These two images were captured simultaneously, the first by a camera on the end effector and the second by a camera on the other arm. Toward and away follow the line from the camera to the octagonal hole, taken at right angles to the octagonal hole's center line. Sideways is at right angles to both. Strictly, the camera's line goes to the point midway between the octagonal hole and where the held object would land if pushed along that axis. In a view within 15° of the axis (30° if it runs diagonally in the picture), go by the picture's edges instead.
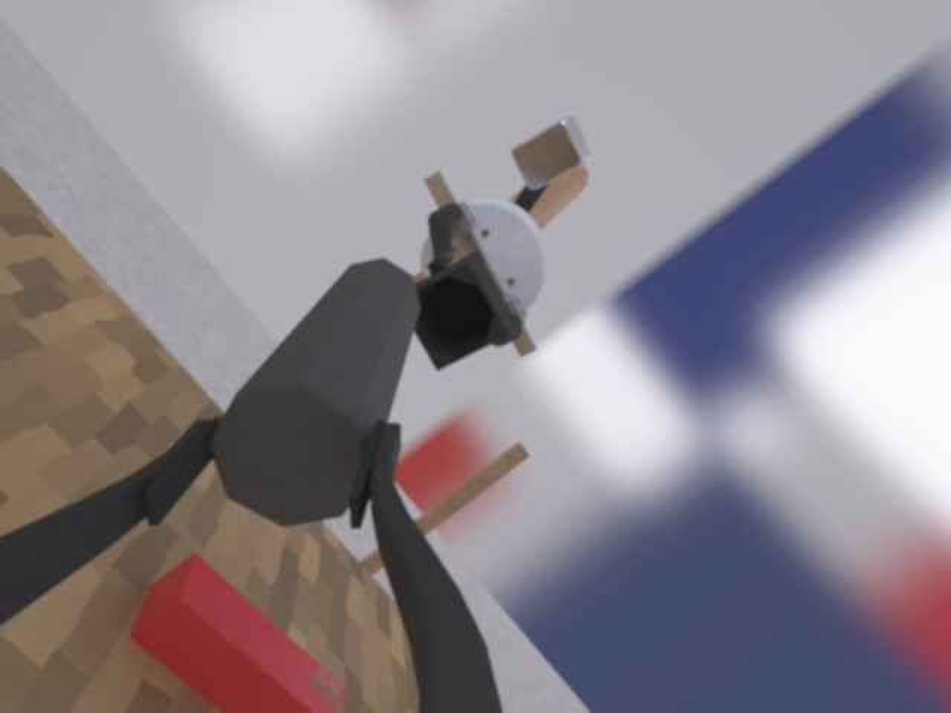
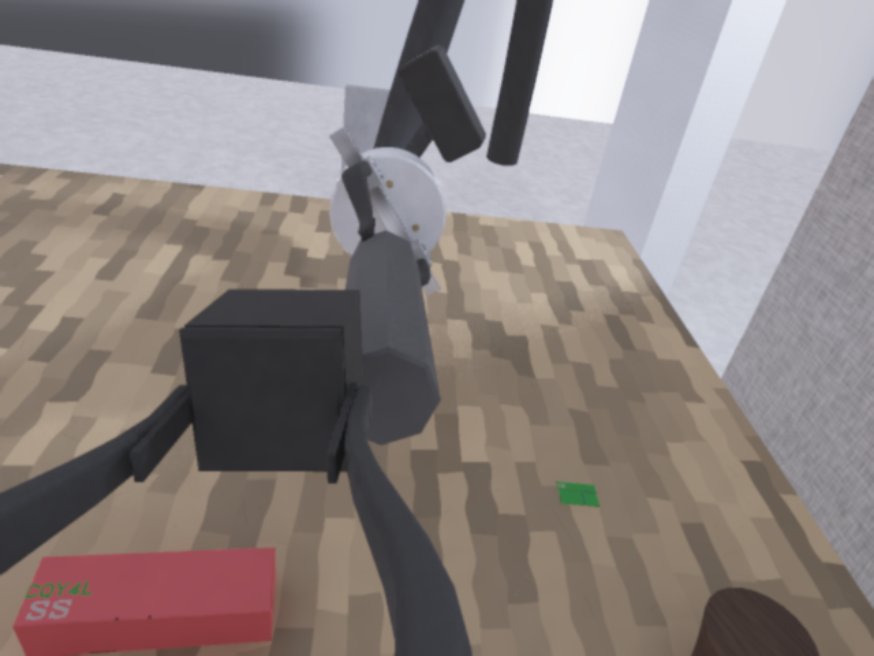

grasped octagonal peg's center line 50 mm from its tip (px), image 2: (384, 333)

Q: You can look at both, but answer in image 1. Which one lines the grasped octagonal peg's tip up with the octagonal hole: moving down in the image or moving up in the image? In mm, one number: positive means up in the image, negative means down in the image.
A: -9.9

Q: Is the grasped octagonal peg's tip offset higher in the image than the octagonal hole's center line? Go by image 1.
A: yes
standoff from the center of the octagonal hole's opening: 11.5 mm
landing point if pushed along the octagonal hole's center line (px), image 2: (381, 417)
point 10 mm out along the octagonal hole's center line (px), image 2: (306, 338)
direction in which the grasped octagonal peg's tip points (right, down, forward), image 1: [-0.01, -0.32, 0.95]
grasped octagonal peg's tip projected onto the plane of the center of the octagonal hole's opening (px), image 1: (384, 293)
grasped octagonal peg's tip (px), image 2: (384, 399)

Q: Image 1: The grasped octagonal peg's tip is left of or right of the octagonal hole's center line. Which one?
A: left
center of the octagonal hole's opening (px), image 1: (452, 317)
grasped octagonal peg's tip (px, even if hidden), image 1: (377, 299)
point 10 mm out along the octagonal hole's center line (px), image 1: (449, 323)
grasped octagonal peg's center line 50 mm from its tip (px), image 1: (358, 335)
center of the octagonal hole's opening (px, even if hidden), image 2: (298, 350)

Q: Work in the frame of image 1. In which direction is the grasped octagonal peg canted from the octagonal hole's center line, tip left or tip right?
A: left

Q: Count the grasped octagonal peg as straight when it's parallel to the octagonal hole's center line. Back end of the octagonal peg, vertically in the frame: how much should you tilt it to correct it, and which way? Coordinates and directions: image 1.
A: 2°, up

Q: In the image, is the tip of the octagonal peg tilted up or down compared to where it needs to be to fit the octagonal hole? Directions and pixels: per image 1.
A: up

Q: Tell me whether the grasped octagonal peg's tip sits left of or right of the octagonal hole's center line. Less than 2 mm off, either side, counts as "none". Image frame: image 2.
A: right
